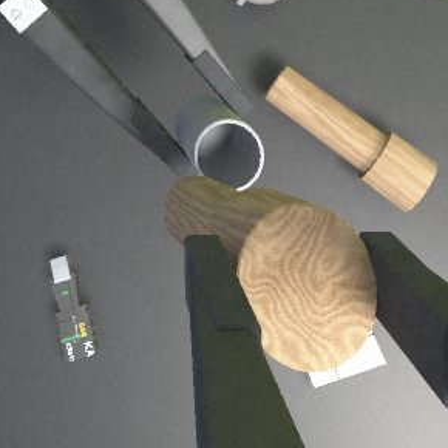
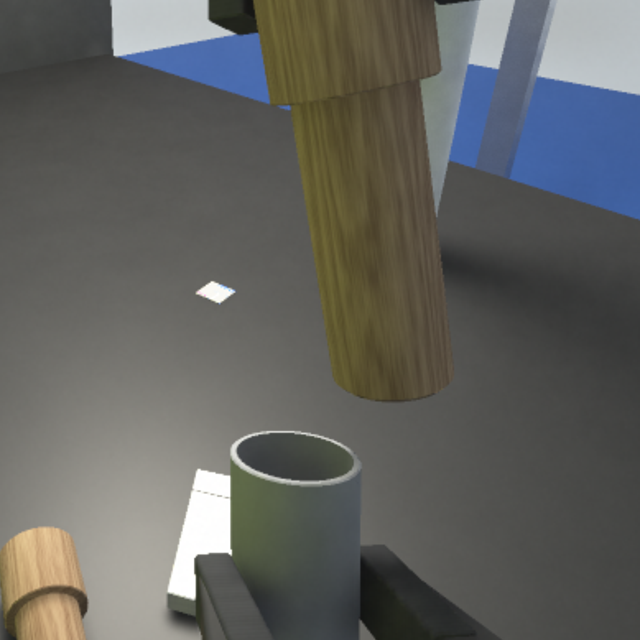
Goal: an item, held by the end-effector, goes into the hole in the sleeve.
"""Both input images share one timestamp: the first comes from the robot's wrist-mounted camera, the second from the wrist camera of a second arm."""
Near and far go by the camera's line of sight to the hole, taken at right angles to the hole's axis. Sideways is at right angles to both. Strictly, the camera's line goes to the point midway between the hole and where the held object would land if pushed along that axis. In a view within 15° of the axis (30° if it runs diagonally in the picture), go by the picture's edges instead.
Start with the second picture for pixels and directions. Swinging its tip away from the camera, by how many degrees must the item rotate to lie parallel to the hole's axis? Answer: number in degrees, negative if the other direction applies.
-10
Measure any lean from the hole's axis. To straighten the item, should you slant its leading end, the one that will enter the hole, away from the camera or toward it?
toward
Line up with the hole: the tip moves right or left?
Left
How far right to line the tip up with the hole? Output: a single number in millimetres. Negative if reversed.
-23.0
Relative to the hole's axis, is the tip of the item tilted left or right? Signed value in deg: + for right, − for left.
8
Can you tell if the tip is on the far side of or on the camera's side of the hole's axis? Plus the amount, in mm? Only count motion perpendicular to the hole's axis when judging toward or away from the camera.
9.2 mm to the far side
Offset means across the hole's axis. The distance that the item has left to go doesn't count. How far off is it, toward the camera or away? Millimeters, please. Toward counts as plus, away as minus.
-9.2 mm
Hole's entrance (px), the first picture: (229, 156)
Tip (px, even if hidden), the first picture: (195, 211)
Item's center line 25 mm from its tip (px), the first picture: (214, 223)
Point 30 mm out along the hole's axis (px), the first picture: (249, 180)
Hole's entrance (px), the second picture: (293, 454)
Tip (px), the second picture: (391, 377)
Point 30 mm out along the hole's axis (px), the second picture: (293, 337)
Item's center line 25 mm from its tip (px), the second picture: (378, 283)
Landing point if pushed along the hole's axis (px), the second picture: (391, 451)
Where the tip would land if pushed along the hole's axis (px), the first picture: (186, 193)
